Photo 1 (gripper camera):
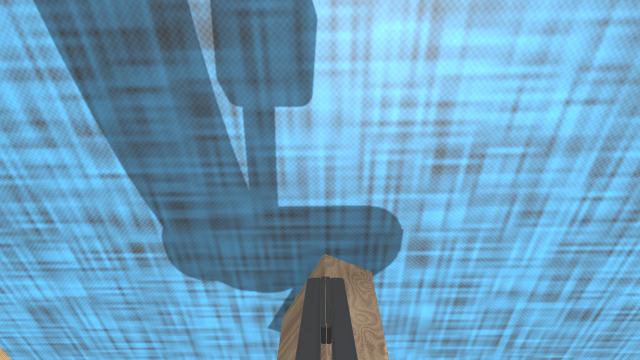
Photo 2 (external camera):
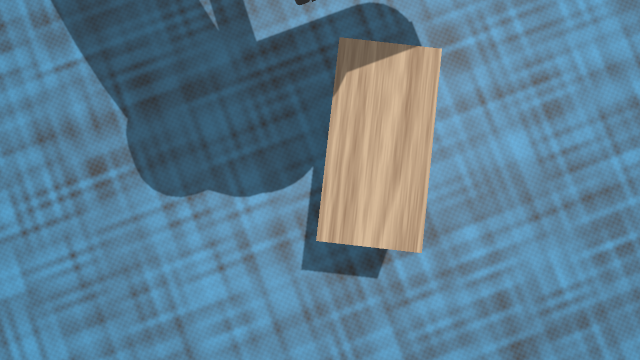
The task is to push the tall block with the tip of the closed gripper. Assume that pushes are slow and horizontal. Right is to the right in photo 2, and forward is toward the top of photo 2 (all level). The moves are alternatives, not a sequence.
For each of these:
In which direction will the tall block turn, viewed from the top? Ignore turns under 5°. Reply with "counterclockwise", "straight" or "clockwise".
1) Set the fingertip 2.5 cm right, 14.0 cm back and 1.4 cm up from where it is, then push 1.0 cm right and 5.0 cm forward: counterclockwise
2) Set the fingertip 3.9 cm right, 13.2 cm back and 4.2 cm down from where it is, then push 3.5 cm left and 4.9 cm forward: clockwise
